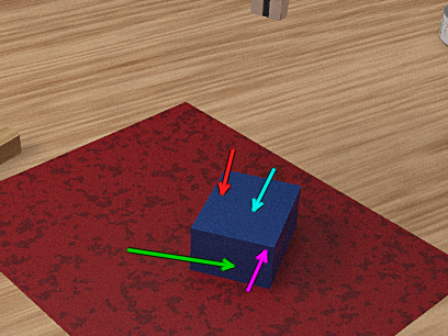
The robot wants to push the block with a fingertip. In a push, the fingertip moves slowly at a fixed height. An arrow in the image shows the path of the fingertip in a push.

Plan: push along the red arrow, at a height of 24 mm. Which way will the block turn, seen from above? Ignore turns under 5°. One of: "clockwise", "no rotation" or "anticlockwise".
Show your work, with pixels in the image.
The push goes from (232, 150) to (222, 193).
In the image, it goes mostly down.
The center of mass is at (246, 227). Projected to the push's height, it's at (246, 221).
The push's line passes left of the center of mass.
Pushing down, left of the center of mass, turns it counterclockwise.
Answer: anticlockwise
